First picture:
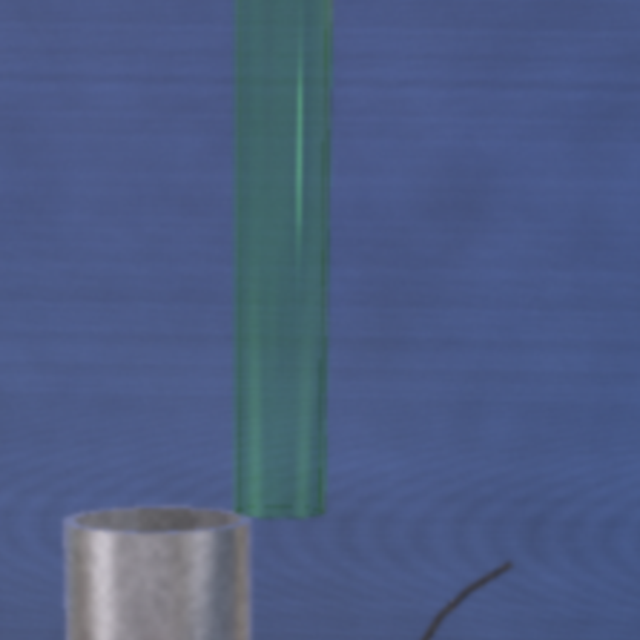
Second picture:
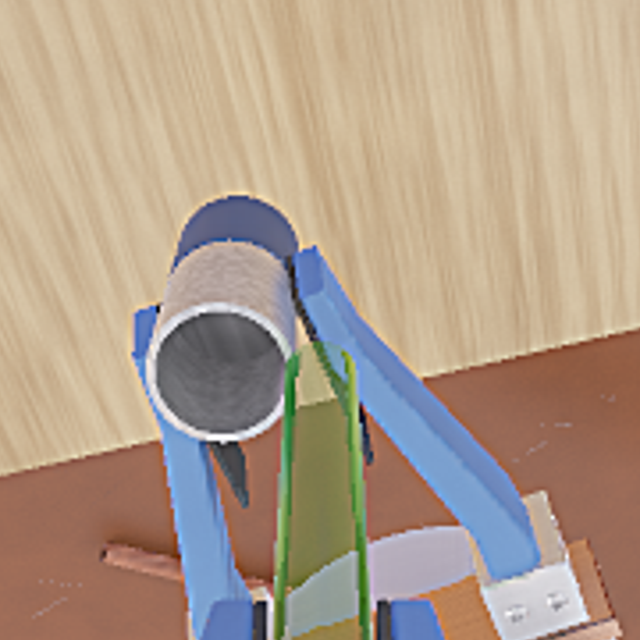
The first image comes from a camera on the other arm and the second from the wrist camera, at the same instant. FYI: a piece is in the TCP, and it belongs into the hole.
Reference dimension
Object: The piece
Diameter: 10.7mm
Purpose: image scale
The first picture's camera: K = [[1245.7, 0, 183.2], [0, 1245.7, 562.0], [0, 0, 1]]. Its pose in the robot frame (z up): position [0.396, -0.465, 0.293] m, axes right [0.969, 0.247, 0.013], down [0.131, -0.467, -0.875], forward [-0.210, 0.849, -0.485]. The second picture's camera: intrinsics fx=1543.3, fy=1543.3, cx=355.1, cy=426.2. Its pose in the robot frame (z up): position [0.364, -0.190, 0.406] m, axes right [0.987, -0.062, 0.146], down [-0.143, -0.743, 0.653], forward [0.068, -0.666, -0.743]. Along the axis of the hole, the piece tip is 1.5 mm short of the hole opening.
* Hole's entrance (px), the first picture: (157, 519)
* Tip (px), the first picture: (279, 511)
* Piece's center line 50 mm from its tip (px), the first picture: (283, 56)
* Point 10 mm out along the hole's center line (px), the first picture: (156, 435)
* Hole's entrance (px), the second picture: (220, 373)
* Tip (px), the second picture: (320, 374)
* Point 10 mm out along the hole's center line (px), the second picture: (216, 399)
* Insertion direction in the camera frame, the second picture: [-0.02, -0.40, 0.91]
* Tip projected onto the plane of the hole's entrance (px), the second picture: (320, 370)
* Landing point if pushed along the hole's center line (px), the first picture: (279, 524)
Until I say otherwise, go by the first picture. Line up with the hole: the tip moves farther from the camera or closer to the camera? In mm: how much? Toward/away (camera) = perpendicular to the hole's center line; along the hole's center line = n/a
Farther, 4.3 mm
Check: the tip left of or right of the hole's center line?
Right
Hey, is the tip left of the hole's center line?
No
